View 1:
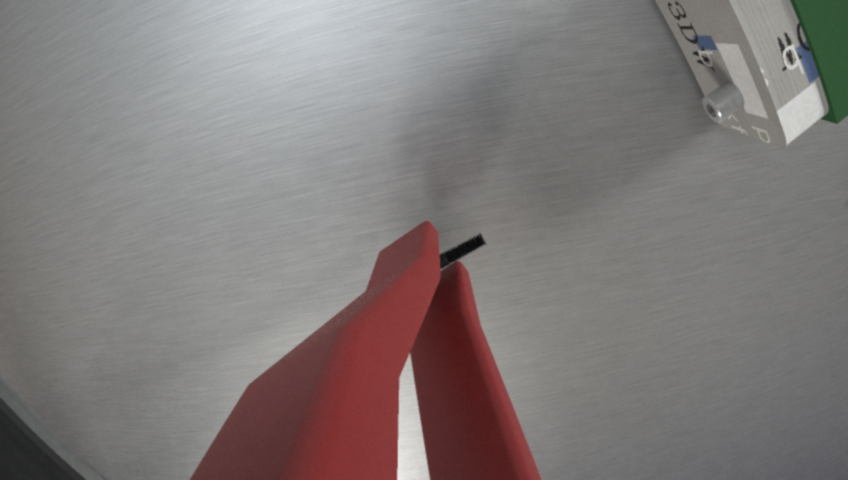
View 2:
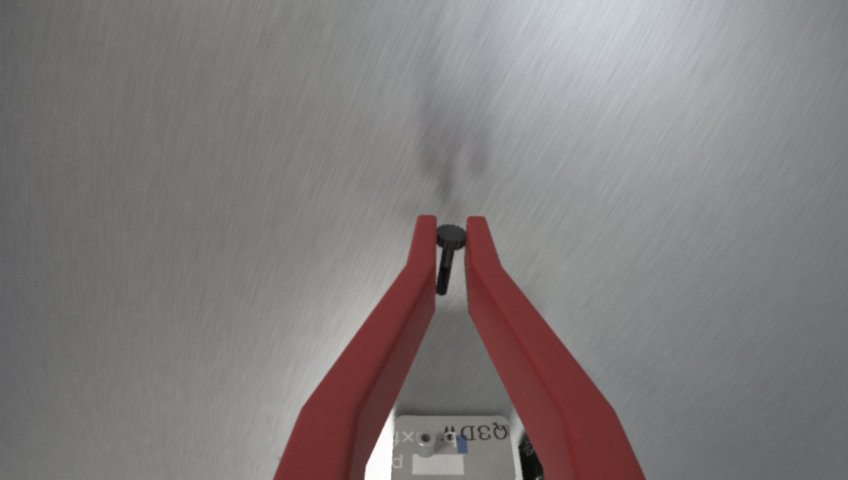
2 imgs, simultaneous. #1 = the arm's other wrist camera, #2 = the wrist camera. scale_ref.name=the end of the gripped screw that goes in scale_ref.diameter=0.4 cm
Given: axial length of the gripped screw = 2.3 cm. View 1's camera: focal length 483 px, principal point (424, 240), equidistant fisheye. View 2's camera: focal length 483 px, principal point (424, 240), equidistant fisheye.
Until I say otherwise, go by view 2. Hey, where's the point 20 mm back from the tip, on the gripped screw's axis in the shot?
(450, 241)
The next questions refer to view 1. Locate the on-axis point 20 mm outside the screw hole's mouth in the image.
(655, 148)
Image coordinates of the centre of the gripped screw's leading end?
(483, 238)
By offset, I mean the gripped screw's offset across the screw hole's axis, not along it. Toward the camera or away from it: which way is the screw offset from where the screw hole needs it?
Away
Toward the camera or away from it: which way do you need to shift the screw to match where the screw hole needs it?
Toward
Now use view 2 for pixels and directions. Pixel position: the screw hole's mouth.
(426, 437)
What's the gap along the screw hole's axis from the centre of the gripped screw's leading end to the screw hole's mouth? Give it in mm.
73 mm
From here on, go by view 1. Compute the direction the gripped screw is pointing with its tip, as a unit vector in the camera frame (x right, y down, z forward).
[0.87, -0.47, -0.16]
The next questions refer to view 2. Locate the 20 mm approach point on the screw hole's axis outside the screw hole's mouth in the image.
(426, 408)
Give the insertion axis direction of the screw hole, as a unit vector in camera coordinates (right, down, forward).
[-0.01, 0.86, 0.51]
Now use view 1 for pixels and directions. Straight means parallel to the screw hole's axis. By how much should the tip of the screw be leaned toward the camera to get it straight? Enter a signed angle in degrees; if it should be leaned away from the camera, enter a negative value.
4°
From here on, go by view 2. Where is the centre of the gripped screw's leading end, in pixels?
(441, 292)
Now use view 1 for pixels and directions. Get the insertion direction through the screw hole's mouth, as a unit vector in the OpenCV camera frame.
[0.81, -0.54, -0.23]
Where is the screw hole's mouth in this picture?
(711, 110)
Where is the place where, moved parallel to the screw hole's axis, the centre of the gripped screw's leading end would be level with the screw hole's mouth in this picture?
(695, 96)
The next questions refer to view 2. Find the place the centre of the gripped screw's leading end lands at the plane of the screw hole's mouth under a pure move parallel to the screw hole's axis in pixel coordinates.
(435, 427)
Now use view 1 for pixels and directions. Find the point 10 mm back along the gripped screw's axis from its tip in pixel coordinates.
(451, 255)
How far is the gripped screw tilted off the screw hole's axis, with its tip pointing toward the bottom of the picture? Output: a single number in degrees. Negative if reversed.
5
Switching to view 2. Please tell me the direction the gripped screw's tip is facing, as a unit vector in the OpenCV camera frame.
[-0.12, 0.84, 0.54]
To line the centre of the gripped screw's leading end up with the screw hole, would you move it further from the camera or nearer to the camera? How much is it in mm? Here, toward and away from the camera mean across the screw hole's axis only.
nearer, 6 mm
